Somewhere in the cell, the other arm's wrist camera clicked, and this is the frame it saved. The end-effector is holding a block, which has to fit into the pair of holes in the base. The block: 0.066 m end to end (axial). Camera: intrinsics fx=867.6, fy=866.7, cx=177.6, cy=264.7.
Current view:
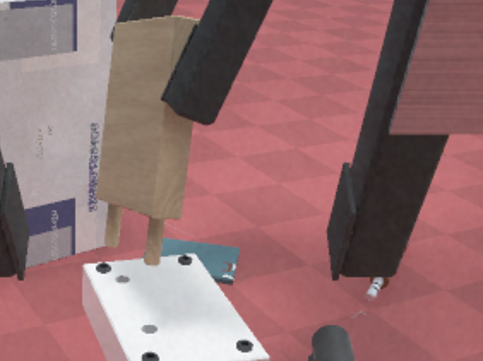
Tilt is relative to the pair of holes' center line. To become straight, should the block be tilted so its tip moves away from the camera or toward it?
It should be tilted so its tip moves away from the camera.
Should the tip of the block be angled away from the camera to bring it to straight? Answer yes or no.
yes
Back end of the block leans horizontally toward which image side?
Right
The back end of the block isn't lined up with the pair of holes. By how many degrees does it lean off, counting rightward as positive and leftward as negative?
+4°
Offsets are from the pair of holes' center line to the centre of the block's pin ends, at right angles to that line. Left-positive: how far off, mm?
2.1 mm
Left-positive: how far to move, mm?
-2.1 mm
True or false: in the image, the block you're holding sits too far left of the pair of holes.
True
